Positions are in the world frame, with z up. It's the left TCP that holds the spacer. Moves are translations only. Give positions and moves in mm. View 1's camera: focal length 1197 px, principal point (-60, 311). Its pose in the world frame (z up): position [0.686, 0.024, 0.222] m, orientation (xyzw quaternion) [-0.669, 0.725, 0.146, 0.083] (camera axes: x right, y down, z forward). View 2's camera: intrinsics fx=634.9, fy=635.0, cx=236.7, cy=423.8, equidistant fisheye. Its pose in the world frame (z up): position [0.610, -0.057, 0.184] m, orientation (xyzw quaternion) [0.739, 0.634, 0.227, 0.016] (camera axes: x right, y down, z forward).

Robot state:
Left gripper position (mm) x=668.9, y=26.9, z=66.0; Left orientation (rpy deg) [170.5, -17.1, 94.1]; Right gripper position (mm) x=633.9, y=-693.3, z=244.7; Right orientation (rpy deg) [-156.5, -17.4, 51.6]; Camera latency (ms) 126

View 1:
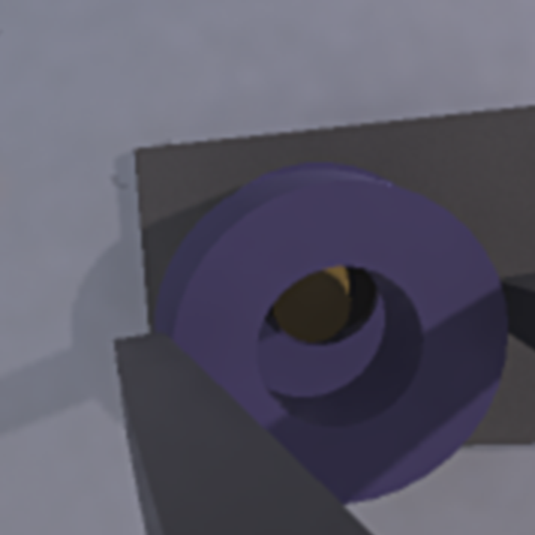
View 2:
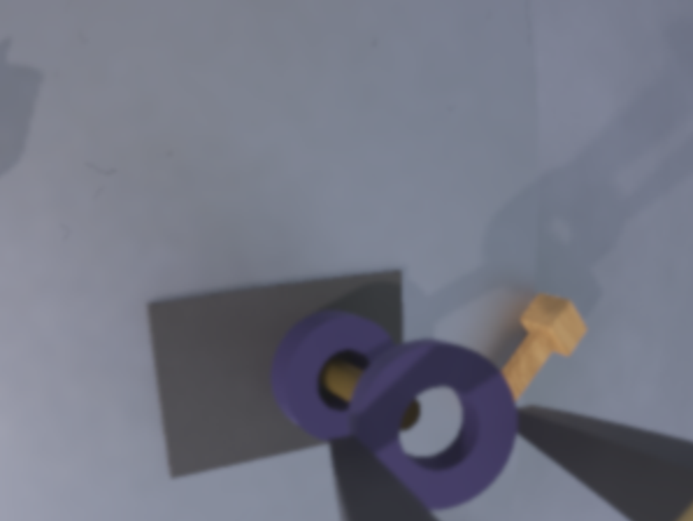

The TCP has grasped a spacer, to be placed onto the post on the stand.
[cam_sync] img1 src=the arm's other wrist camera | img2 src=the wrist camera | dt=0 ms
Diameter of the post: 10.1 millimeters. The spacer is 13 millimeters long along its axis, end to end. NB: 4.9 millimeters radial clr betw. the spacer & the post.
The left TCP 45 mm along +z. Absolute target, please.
x=668.9, y=26.9, z=111.0

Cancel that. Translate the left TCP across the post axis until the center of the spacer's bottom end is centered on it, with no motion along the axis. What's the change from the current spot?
x=1.5, y=-0.3, z=0.0
